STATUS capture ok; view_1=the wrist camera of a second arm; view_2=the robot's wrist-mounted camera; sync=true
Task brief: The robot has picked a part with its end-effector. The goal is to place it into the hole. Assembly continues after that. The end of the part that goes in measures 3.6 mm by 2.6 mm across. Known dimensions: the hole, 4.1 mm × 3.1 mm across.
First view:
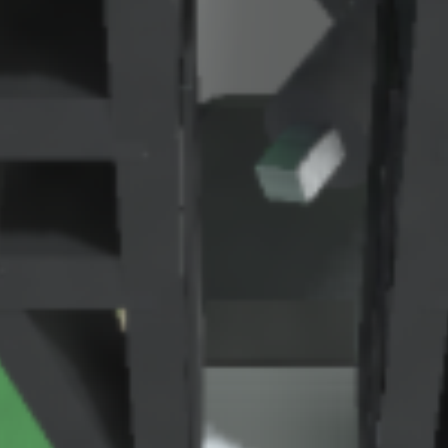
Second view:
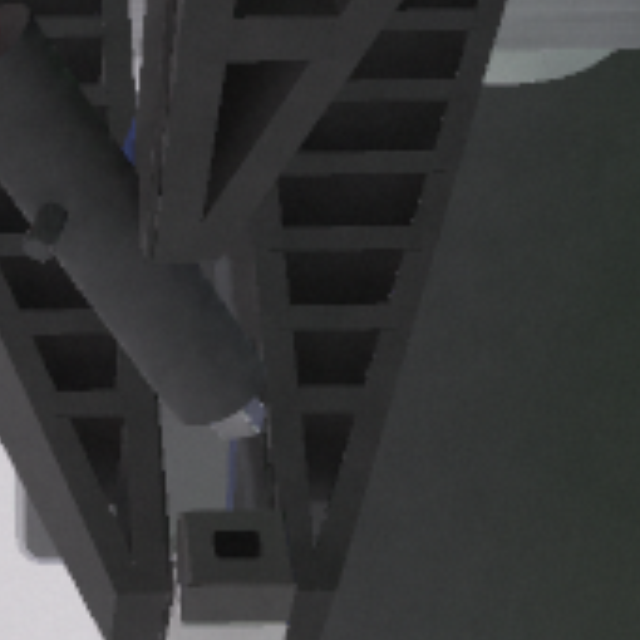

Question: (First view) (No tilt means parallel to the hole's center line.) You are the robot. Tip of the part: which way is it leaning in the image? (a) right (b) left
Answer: b
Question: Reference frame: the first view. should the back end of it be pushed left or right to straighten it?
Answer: left
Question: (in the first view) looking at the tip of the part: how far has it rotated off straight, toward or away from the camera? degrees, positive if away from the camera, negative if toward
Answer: +6.3°
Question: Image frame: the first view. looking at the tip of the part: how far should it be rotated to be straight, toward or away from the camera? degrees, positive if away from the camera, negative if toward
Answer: -6.3°
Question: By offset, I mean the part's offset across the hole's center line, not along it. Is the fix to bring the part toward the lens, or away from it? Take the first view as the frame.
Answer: Away from the lens, 4 mm.
